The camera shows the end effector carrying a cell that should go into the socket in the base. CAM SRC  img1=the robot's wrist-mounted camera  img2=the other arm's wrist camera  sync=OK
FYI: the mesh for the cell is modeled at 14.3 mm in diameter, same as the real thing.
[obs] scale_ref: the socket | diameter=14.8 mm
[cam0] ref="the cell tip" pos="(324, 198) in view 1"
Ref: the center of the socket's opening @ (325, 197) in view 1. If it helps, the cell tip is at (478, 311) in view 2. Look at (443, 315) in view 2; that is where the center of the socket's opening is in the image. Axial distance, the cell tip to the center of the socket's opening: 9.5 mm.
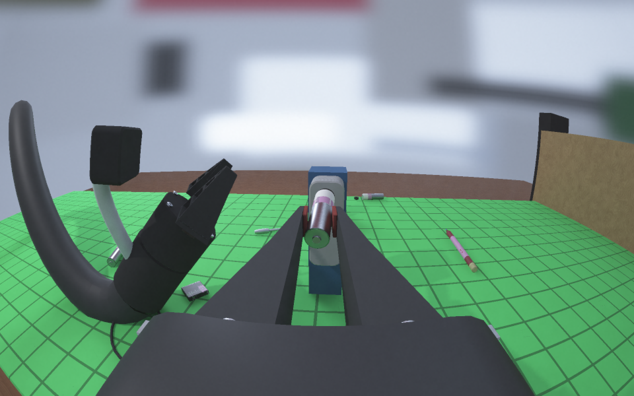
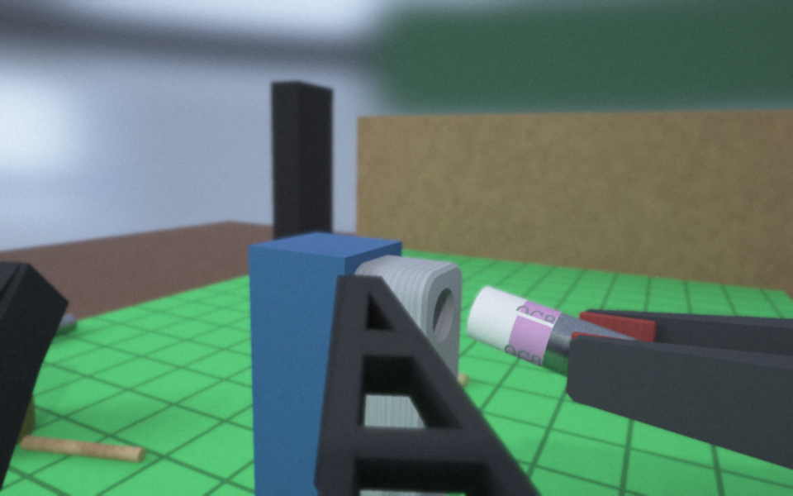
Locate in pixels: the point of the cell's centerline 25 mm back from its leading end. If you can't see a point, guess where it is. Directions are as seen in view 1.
(321, 215)
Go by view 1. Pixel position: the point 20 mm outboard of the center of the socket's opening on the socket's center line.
(324, 205)
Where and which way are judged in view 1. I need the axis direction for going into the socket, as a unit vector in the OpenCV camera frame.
[0.07, -0.27, 0.96]
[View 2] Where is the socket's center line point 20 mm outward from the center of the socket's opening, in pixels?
(517, 327)
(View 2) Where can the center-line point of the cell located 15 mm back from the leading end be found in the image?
(533, 332)
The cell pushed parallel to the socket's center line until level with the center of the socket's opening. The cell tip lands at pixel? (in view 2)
(444, 306)
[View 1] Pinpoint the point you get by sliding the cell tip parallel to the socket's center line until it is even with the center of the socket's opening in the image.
(325, 194)
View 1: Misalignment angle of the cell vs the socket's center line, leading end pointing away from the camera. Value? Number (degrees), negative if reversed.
-11.2
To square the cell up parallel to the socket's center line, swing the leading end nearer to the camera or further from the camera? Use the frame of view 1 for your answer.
further
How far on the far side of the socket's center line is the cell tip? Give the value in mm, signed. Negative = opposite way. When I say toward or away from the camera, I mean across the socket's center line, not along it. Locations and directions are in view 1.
-2
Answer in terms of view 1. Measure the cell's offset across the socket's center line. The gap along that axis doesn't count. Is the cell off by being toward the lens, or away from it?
Toward the lens, 2 mm.
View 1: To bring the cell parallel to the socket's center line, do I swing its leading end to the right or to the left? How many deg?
left, 1.2°
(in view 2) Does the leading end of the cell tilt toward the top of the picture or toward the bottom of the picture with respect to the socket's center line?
up
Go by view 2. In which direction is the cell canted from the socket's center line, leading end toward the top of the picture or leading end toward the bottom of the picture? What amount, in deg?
up, 11.3°
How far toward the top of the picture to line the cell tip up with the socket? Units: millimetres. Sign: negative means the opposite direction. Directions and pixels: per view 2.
-2
